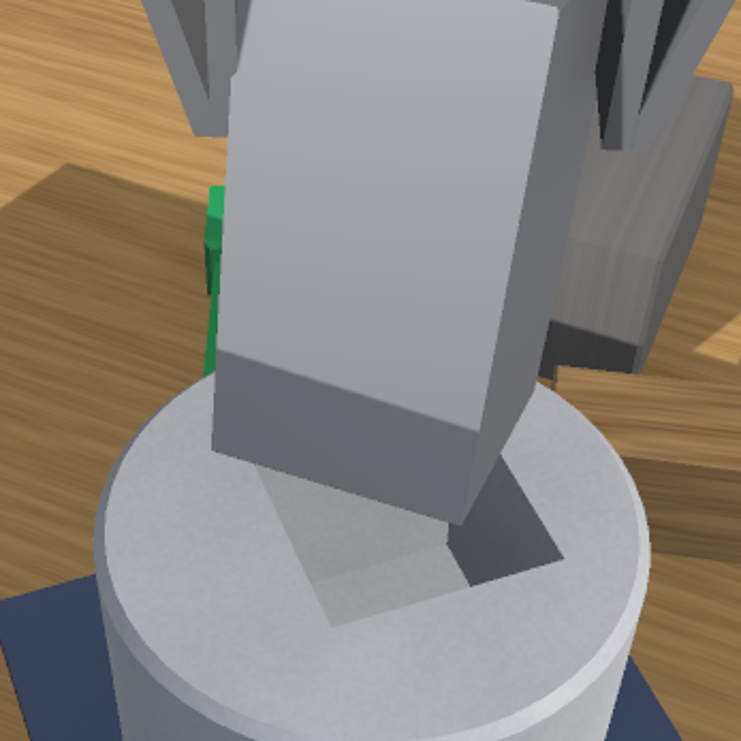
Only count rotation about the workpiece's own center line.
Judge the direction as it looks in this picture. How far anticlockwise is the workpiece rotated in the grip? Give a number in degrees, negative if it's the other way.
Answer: -19
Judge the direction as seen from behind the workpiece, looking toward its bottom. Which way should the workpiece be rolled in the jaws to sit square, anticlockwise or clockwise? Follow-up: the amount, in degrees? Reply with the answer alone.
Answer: anticlockwise, 19 degrees
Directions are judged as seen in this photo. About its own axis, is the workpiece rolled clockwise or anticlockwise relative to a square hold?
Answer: clockwise
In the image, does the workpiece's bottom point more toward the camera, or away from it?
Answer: away
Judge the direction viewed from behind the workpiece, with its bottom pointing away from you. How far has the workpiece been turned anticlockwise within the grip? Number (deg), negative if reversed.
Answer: -19
